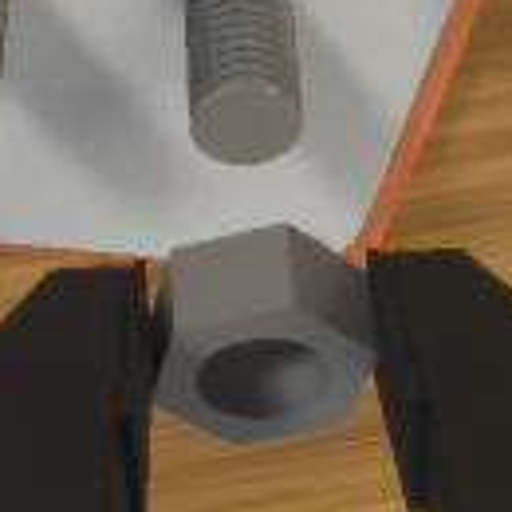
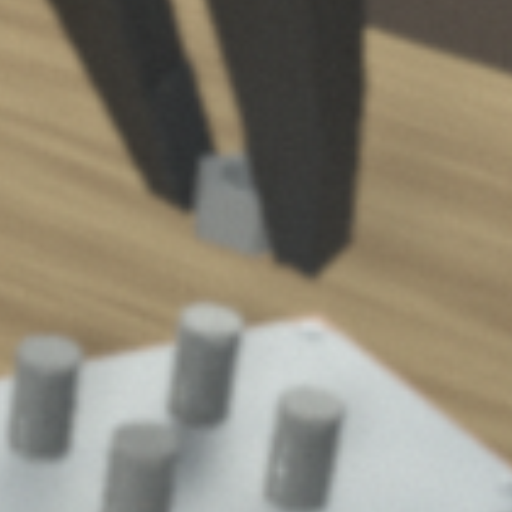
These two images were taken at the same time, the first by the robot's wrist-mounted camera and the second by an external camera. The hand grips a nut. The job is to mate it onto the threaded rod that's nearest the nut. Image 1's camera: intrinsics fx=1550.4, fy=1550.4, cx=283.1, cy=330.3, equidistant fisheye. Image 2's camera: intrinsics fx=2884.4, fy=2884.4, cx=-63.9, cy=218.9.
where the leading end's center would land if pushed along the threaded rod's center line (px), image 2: (235,310)
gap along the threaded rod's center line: 16.4 mm
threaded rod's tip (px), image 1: (246,128)
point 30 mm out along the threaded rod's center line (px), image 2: (234,168)
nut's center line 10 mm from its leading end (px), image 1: (263,378)
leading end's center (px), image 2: (248,229)
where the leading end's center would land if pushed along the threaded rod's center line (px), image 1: (248,172)

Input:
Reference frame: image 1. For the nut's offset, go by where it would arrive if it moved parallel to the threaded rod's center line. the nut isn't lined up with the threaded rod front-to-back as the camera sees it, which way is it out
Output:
back, away from the camera

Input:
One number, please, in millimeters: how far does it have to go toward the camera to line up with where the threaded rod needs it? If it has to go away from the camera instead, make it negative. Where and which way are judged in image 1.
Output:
+6.4 mm
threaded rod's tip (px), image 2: (211,319)
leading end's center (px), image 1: (257,295)
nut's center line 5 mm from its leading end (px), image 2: (252,203)
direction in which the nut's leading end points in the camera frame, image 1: [-0.07, -0.79, 0.61]
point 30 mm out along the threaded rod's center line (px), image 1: (264,368)
